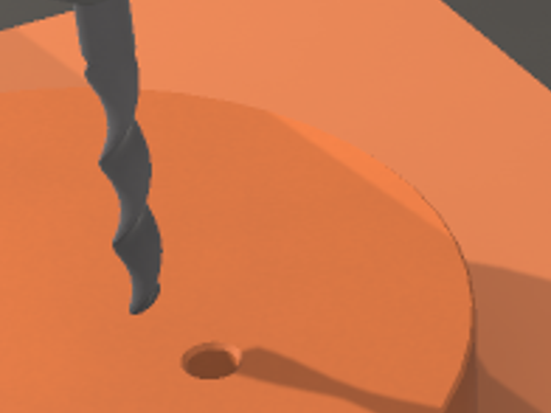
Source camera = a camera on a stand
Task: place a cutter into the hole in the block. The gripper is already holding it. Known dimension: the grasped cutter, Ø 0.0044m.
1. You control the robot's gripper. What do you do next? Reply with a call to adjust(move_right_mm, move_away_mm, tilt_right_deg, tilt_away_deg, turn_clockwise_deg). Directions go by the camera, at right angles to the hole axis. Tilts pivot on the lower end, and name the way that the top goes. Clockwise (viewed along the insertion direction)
adjust(5.4, -4.6, 0, 16, 0)

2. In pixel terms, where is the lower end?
[144, 298]

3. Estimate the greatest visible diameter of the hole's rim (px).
52 px

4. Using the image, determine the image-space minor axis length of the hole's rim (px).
31 px

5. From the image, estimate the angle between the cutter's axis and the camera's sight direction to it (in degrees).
39 degrees

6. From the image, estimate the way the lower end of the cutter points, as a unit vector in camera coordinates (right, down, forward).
[-0.11, 0.55, 0.83]

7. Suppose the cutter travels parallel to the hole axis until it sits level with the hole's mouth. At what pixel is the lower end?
[149, 337]
